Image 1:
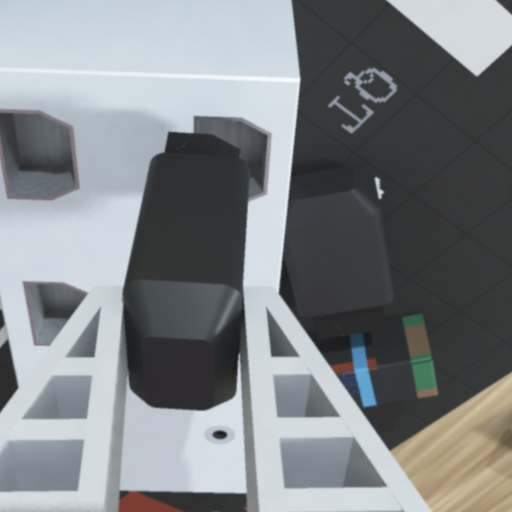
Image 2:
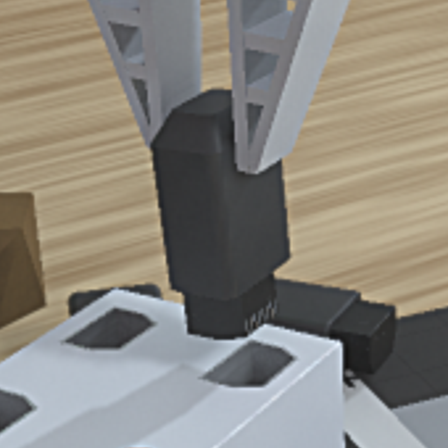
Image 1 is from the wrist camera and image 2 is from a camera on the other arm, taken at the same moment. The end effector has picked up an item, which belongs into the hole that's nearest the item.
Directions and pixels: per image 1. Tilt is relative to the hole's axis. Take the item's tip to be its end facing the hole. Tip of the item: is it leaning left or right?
Right.

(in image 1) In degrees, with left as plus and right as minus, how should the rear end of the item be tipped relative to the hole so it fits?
-2.7°

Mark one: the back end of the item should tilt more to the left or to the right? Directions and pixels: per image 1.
right

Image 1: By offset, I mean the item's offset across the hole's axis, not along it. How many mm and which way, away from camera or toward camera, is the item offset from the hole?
3 mm toward the camera.

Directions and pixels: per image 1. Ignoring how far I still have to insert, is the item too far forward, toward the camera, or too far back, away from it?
It's too far forward.

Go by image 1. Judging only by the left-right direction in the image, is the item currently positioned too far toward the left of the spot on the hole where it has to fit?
Yes
